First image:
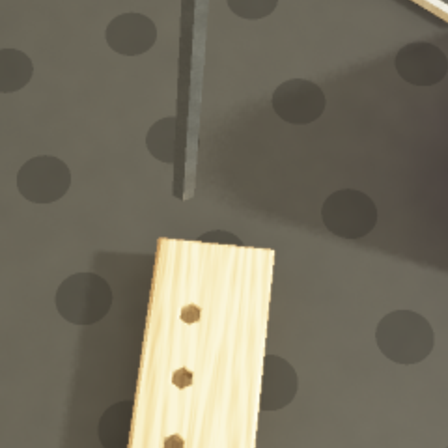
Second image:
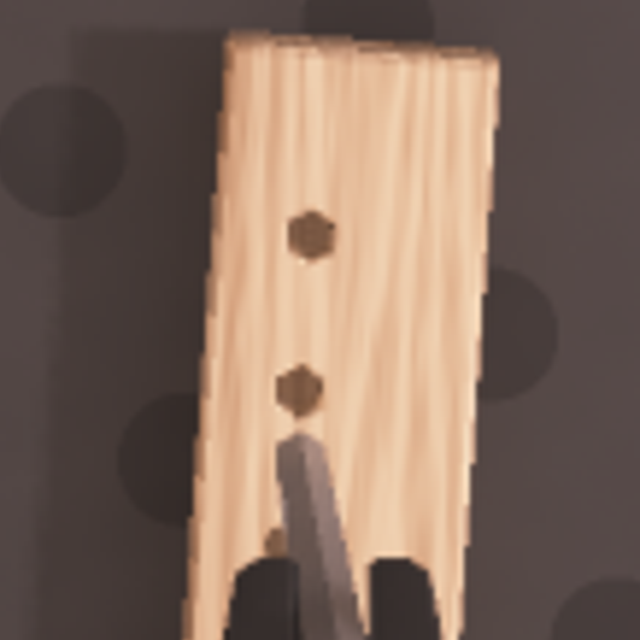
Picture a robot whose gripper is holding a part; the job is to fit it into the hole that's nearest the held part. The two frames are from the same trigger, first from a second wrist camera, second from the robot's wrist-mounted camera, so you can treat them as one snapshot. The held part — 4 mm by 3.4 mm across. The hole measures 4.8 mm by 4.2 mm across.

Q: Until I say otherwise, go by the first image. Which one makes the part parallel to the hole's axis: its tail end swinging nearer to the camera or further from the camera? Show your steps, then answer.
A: Tip at (183, 191)
30 mm back along its center line: (190, 78)
If it were straight, that would be at (181, 90)
The difference has a component of 12.3 px further from the camera
At about 6.17 px/mm, that's 12.3 / 6.17 = 2.0 mm
Its tail end leans asin(2.0 / 30) = 4° that way, so its tip points nearer to the camera
Final answer: nearer
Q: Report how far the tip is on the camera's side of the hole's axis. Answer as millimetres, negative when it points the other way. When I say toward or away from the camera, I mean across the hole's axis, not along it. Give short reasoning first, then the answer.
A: Tip at (183, 191), hole at (189, 313)
Gap along the axis ≈ 63.5 mm
Pushed straight in, it lands at (186, 332)
Its miss has a component of 19.3 px nearer to the camera
Scale that way ≈ 4.47 px/mm
Offset = 19.3 / 4.47 = 4.3 mm
Final answer: 4.3
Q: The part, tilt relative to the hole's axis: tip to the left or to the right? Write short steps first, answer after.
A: Tip at (183, 191)
30 mm back along its center line: (190, 78)
If it were straight, that would be at (181, 90)
The difference has a component of 8.9 px to the right
At about 7.25 px/mm, that's 8.9 / 7.25 = 1.2 mm
Its tail end leans asin(1.2 / 30) = 2° that way, so its tip points to the left
Final answer: left
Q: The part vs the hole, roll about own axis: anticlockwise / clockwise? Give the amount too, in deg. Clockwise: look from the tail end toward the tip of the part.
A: anticlockwise, 4 deg
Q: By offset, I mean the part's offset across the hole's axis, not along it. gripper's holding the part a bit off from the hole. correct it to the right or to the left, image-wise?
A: to the right
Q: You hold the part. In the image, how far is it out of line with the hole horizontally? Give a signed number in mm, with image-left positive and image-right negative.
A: +0.8 mm
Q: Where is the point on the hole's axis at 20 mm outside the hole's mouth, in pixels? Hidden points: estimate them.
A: (189, 275)
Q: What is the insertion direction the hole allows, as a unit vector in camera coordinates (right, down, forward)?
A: [0.02, 0.41, 0.91]
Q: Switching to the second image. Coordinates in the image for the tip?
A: (299, 457)
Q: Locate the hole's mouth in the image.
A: (309, 236)
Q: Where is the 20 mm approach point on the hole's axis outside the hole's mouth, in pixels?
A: (309, 278)
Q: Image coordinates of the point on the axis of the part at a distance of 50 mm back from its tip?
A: (327, 617)
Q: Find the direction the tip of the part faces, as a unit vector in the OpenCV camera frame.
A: [-0.04, 0.10, 0.99]
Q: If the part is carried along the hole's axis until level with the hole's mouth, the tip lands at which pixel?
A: (303, 284)
